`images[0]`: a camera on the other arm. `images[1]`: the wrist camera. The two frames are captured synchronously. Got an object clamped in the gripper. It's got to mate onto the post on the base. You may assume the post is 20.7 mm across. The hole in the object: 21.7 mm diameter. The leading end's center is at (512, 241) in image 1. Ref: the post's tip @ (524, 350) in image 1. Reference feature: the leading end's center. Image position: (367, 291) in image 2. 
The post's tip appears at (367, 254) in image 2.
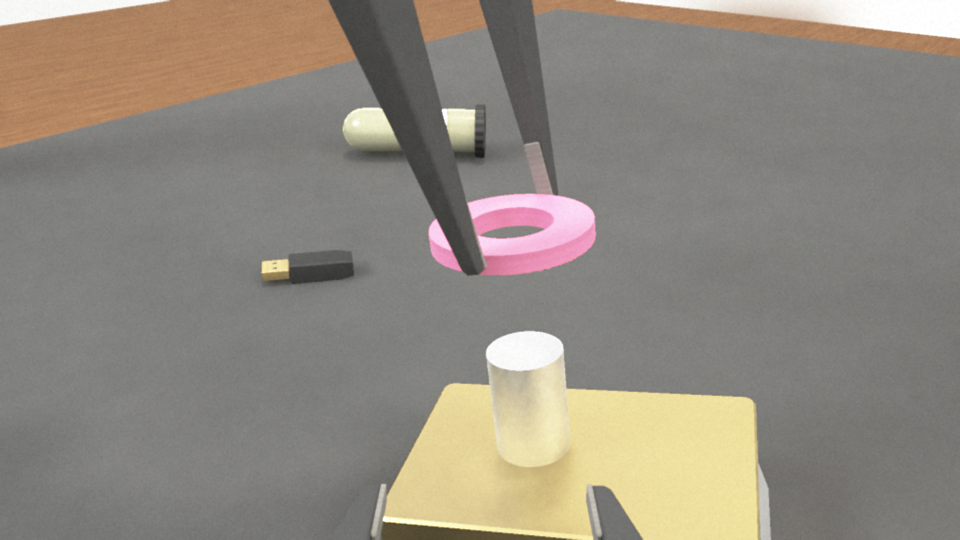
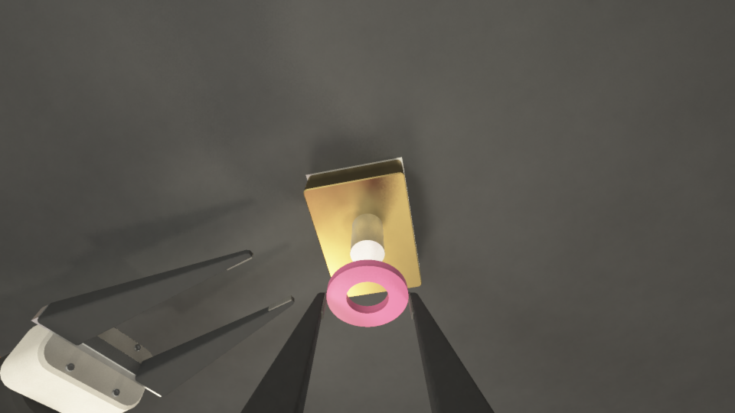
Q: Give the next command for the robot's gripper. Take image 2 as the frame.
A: It's lined up and straight, so slide it straight on.
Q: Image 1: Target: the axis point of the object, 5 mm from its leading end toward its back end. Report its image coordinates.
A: (511, 223)
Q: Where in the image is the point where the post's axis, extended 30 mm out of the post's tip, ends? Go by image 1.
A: (514, 247)
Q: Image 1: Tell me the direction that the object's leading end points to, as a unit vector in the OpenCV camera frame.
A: [0.10, 0.91, 0.40]
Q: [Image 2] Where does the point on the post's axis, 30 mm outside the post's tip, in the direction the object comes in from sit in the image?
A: (367, 289)
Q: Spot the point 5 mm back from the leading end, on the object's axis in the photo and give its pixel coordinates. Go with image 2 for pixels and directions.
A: (367, 297)
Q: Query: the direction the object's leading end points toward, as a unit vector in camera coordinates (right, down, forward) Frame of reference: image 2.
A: [-0.01, -0.49, 0.87]
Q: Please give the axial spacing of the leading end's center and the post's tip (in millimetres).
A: 32 mm
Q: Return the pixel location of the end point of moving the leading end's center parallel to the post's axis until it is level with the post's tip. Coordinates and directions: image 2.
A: (367, 253)
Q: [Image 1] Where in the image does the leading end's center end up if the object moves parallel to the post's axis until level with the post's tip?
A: (523, 350)
